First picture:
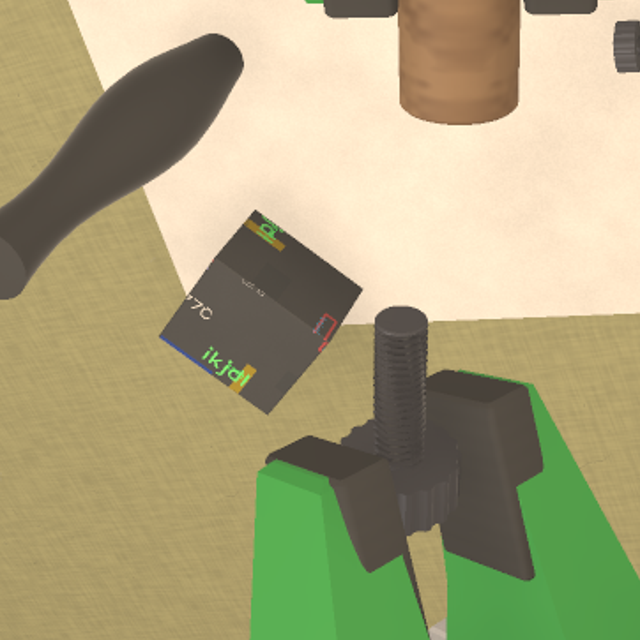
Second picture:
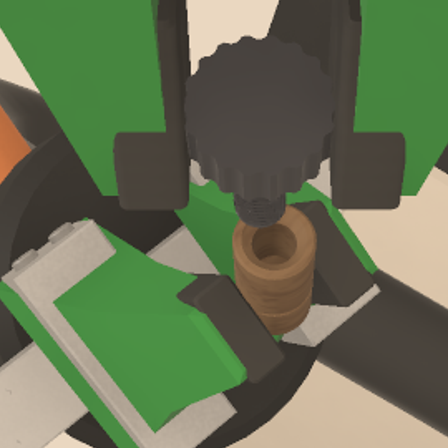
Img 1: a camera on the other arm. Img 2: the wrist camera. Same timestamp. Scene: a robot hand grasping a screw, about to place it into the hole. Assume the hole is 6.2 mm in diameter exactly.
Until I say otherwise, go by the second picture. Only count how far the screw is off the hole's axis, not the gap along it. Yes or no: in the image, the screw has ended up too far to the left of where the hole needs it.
Yes
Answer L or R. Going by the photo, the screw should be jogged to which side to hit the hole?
R
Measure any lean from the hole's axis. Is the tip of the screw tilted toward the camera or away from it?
away
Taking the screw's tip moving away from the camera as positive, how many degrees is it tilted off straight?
3.4°
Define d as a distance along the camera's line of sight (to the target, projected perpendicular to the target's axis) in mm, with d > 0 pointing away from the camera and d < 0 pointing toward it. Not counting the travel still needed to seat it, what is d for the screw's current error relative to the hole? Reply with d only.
-7.4
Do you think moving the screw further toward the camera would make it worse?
Yes
